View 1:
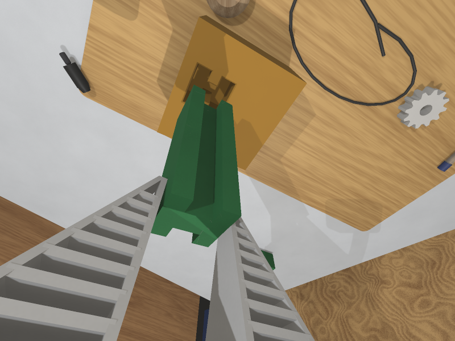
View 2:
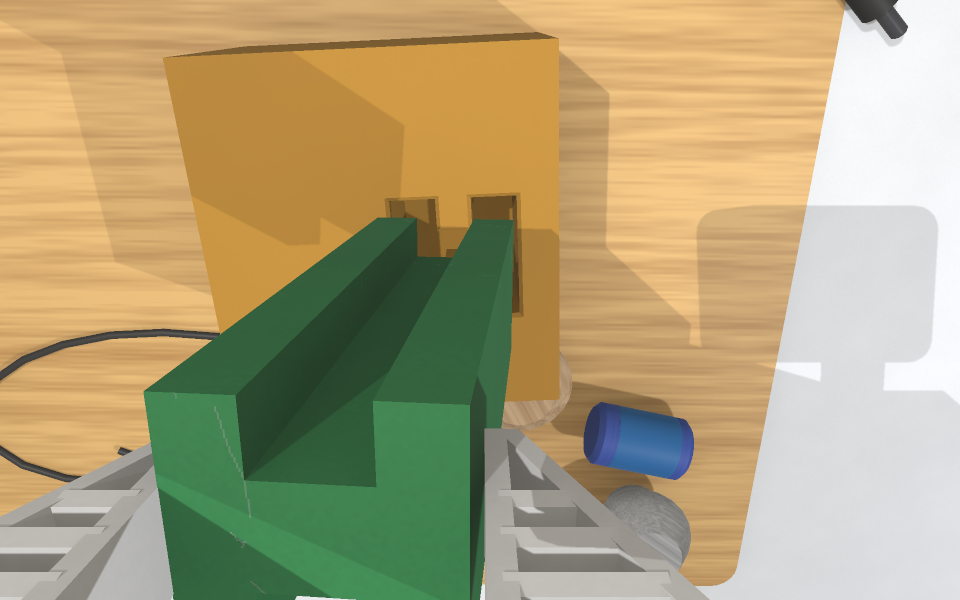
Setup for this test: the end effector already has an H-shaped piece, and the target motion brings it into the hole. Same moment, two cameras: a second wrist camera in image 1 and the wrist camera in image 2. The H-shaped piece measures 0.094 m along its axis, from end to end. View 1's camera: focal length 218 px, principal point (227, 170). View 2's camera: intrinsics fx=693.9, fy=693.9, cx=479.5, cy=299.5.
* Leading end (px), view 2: (445, 284)
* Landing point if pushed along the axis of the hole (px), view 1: (207, 98)
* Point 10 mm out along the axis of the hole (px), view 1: (207, 97)

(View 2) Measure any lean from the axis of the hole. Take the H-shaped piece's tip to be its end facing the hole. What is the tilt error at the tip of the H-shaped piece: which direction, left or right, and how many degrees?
Right, 6°

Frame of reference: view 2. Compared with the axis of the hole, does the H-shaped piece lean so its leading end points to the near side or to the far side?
Far side

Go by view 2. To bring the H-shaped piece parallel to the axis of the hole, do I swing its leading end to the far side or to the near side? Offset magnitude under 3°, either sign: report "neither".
Near side
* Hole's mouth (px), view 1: (208, 93)
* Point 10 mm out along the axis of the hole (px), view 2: (455, 272)
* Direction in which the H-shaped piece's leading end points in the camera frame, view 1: [-0.02, -0.69, 0.72]
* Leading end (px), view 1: (204, 112)
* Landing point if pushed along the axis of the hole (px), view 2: (451, 243)

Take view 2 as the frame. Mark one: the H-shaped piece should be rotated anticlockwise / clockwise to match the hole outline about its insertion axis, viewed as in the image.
anticlockwise
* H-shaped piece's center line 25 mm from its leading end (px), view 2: (428, 318)

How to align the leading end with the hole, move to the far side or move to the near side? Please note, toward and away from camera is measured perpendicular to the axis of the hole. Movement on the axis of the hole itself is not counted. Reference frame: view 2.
Far side

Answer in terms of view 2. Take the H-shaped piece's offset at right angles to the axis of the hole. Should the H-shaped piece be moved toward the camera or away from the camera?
away from the camera
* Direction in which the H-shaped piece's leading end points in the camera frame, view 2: [0.09, -0.28, 0.96]
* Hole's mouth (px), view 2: (456, 259)
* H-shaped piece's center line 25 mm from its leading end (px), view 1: (202, 131)
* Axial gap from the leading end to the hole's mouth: 30.1 mm

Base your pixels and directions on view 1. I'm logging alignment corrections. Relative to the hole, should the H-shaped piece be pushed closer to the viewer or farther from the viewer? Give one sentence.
It should be pushed closer to the viewer.

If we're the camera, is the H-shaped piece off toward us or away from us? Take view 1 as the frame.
away from us
